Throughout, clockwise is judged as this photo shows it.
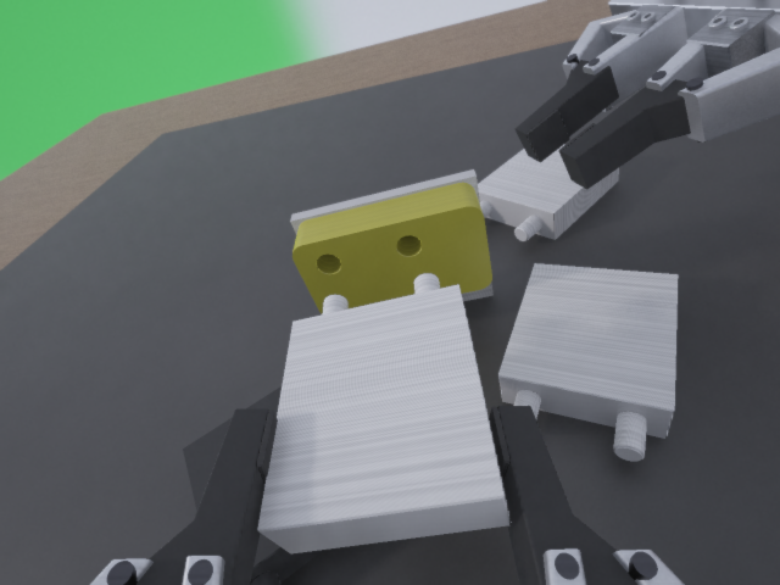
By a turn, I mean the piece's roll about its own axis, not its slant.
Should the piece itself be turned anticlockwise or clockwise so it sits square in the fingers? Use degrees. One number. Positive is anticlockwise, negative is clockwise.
-16

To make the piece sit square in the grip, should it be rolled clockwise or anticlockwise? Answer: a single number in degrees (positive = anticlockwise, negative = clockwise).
-16
